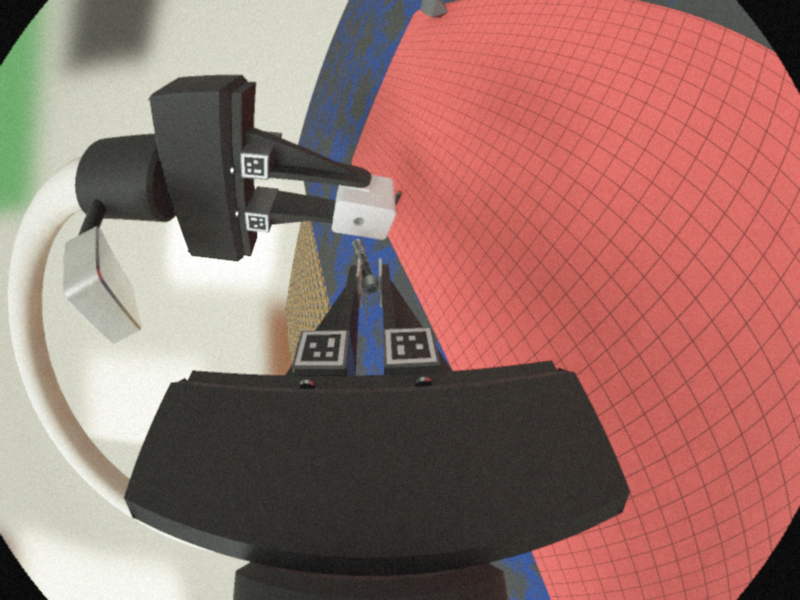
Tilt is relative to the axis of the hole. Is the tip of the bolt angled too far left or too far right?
Too far left
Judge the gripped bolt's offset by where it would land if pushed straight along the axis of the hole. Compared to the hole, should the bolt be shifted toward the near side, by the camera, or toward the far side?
Toward the near side, 7.1 mm.
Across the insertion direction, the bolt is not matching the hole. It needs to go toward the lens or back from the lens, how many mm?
Toward the lens, 7.1 mm.
